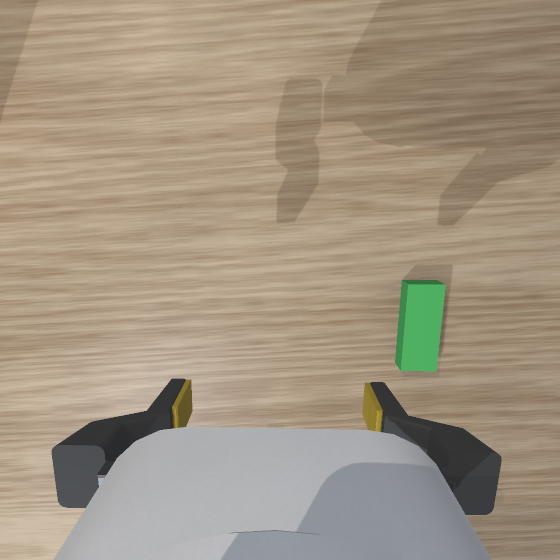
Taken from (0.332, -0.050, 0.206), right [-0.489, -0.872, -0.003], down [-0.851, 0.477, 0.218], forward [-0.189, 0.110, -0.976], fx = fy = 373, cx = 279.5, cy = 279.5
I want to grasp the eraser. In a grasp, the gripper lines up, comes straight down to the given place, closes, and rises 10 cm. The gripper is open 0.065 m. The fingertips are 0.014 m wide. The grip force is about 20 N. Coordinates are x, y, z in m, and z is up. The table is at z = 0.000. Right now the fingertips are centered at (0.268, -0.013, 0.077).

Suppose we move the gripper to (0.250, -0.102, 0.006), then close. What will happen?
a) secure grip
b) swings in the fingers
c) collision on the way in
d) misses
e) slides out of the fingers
a

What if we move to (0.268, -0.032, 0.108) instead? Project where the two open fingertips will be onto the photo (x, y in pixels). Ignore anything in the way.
(222, 421) and (444, 425)

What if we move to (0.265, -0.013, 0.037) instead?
(214, 357) and (348, 359)

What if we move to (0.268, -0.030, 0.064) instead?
(234, 360) and (393, 363)

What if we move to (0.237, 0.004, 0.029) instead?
(218, 408) and (341, 410)

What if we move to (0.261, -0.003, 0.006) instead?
(213, 348) and (327, 350)

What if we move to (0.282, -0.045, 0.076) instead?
(246, 326) and (424, 329)

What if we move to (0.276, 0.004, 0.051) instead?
(164, 367) and (309, 369)
